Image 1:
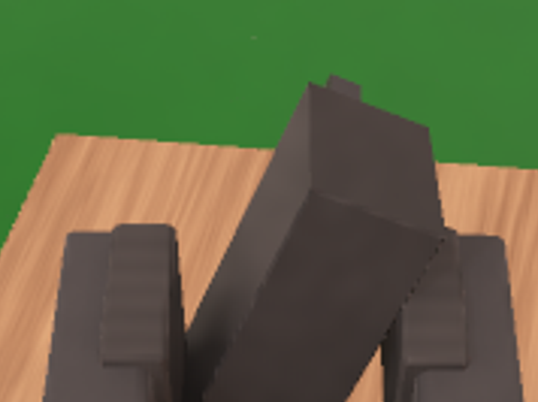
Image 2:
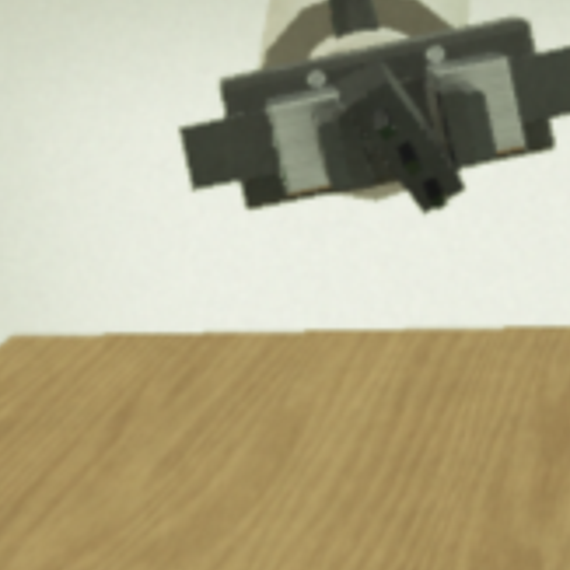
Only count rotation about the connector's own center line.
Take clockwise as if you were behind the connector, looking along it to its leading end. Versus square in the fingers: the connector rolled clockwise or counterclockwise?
clockwise

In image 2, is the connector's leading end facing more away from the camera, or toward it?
toward

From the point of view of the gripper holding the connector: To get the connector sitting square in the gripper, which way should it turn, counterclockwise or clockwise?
counterclockwise

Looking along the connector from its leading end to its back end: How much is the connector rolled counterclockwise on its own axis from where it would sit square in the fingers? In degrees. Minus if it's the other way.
+23
